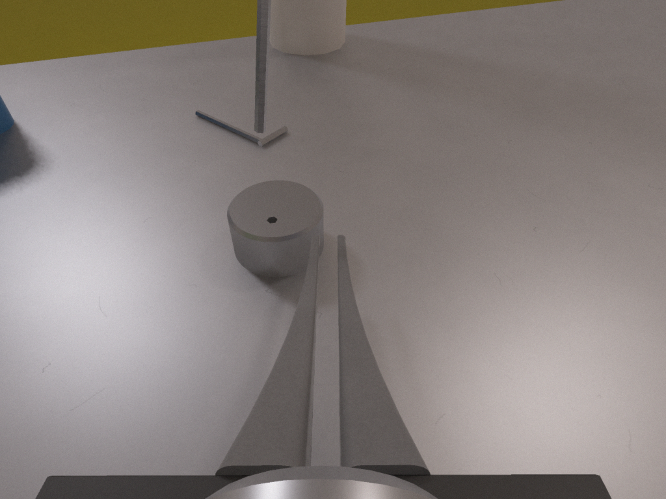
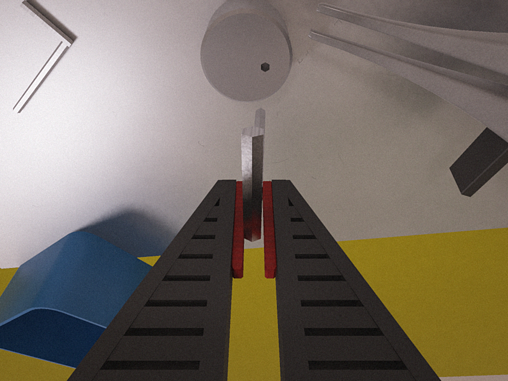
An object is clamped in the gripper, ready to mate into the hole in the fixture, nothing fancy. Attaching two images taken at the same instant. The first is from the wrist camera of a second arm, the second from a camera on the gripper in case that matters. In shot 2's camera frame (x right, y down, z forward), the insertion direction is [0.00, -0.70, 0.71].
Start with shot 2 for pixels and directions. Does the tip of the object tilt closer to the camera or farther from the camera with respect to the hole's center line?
Farther
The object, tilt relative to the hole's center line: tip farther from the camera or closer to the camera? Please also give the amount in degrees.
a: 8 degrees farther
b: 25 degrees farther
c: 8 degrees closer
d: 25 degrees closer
a
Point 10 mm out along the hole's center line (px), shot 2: [265, 76]
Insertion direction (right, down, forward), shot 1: [-0.01, 0.71, 0.70]
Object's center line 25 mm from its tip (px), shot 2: [258, 144]
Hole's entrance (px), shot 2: [265, 67]
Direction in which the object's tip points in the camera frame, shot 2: [0.04, -0.59, 0.80]
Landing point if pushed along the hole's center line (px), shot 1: [270, 216]
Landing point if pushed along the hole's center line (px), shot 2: [259, 68]
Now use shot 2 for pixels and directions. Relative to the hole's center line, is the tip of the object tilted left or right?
Right
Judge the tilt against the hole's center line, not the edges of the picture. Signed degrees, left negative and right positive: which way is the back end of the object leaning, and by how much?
-2°
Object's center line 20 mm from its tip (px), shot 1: [261, 76]
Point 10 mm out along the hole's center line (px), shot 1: [270, 201]
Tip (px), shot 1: [260, 131]
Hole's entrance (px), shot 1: [272, 220]
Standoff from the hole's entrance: 40.5 mm
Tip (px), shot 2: [260, 112]
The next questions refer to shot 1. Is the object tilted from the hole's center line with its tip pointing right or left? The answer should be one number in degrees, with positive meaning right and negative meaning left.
-8
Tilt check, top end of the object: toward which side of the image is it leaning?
Right
